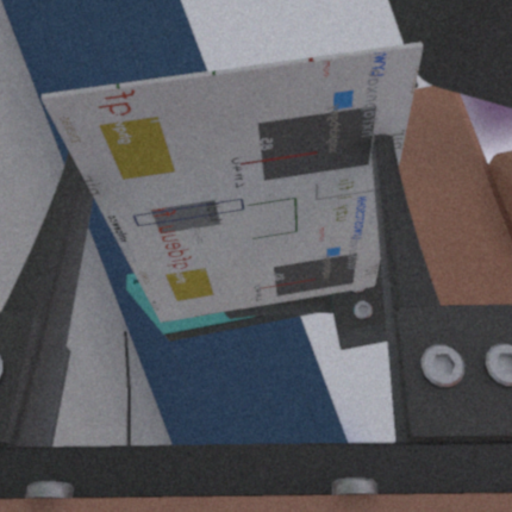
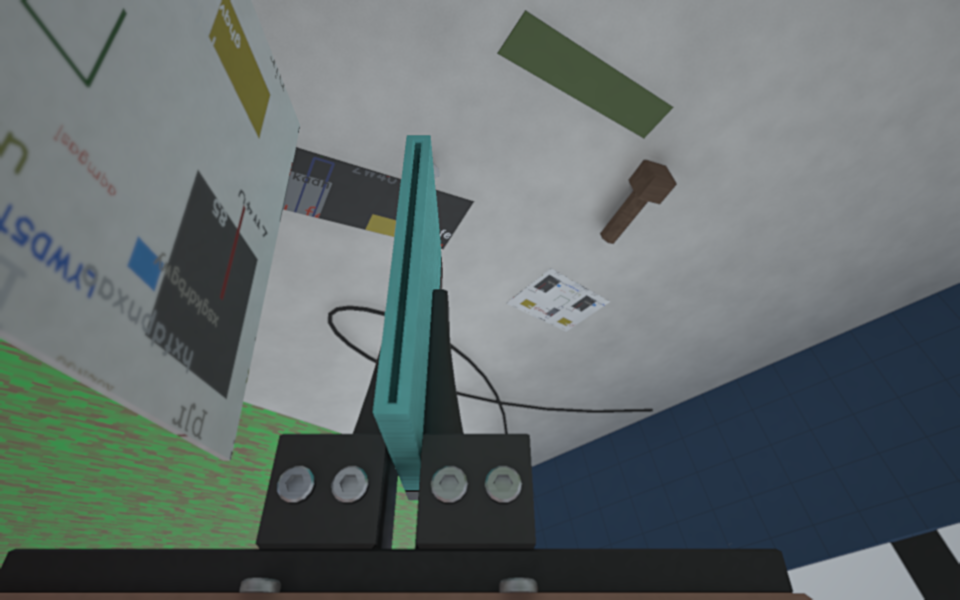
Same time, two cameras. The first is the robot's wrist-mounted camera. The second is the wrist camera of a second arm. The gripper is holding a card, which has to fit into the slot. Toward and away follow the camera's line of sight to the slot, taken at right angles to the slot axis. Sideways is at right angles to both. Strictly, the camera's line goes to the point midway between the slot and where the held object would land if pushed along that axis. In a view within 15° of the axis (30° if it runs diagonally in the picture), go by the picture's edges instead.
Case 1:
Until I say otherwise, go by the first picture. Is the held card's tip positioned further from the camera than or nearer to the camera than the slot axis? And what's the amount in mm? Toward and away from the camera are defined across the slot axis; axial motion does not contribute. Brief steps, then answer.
The first picture: leading end at (269, 302), slot at (228, 262)
The second picture: leading end at (269, 264), slot at (407, 248)
Let g be the gap along the axis, d the offset away from the first picture's camera, and s the offset to the right in the first picture
s ≈ 5.5 mm
In the first picture it looks -13.3 mm out along the axis: 0.47 g + 0.88 d - 0.03 s = -13.3
In the second picture it looks 0.8 mm out along the axis: 0.66 g + 0.05 d - 0.75 s = 0.8
Solving: g = 9.0 mm, d = -19.7 mm
Answer: nearer, 19.7 mm

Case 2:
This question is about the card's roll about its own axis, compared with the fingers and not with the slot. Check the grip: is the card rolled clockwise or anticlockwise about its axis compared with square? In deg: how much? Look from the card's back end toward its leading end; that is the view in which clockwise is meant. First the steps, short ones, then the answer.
Across its leading end, its midline runs from (166, 320) to (368, 285)
Square in the fingers, that would run from (166, 304) to (371, 301)
So it's rolled about 9° anticlockwise
Answer: anticlockwise, 9°

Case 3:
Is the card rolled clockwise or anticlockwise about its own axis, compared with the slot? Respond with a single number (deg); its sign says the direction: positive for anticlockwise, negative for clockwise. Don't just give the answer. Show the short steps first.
Across its leading end, its midline runs from (166, 320) to (368, 285)
Matched to the slot, that would run from (166, 318) to (369, 287)
So it's rolled about 1° anticlockwise
Answer: 1
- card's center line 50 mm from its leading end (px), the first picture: (254, 200)
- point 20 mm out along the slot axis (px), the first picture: (213, 228)
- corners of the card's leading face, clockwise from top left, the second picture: (293, 132), (299, 132), (234, 448), (226, 448)
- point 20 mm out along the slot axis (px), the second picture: (390, 151)
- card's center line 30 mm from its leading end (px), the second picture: (153, 83)
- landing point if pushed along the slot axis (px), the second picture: (287, 300)
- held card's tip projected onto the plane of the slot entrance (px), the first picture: (274, 315)

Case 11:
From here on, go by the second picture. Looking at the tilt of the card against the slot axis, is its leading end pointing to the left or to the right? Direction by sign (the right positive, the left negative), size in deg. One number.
3

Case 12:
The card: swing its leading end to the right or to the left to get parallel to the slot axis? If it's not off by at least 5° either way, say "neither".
neither
